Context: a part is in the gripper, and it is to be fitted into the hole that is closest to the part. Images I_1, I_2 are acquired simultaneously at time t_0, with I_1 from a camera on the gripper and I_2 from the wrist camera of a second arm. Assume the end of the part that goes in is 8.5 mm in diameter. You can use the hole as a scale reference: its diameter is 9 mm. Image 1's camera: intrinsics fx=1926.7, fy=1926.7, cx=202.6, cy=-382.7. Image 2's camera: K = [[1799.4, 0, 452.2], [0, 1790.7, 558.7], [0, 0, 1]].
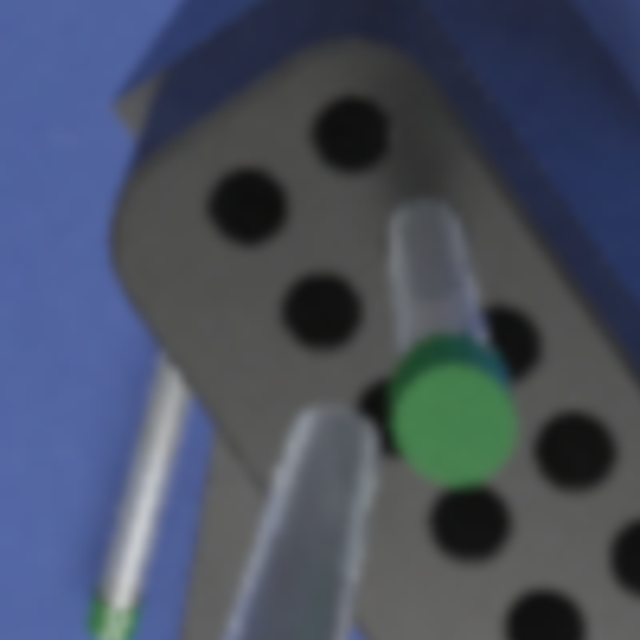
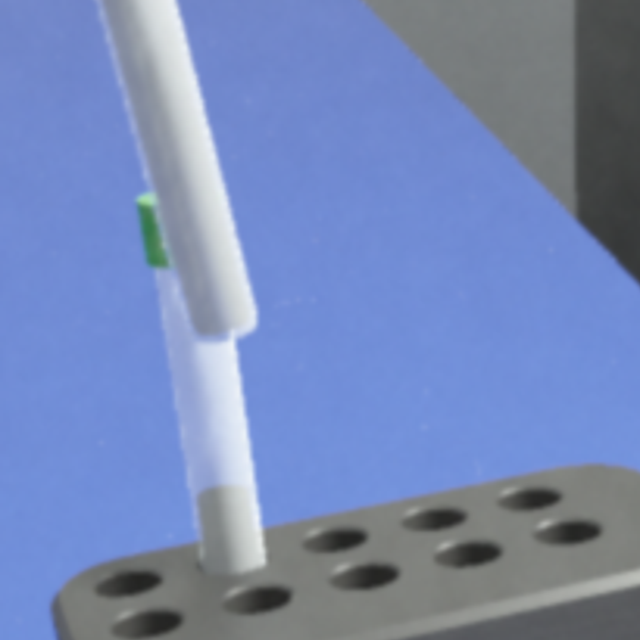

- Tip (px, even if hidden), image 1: (334, 448)
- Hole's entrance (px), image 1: (322, 311)
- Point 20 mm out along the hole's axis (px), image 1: (321, 381)
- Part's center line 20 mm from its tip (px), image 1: (314, 528)
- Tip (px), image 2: (224, 331)
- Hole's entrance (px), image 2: (257, 598)
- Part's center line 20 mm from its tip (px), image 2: (181, 172)
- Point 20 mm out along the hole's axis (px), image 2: (236, 453)
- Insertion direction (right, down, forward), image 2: [0.09, 0.92, 0.39]
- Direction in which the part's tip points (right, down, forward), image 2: [0.19, 0.88, 0.44]
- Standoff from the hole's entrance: 35.3 mm
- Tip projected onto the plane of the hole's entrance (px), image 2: (262, 594)
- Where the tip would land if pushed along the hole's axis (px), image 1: (333, 313)
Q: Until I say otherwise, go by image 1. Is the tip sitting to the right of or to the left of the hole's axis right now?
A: Right
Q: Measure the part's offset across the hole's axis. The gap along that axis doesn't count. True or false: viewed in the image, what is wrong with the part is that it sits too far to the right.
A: True
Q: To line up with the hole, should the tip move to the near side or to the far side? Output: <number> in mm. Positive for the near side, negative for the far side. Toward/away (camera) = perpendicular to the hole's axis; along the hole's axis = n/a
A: 0.2
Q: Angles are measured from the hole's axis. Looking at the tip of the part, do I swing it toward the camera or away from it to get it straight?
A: Toward
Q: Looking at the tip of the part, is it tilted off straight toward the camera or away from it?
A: Away
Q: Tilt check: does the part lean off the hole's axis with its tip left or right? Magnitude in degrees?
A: 5.1° right
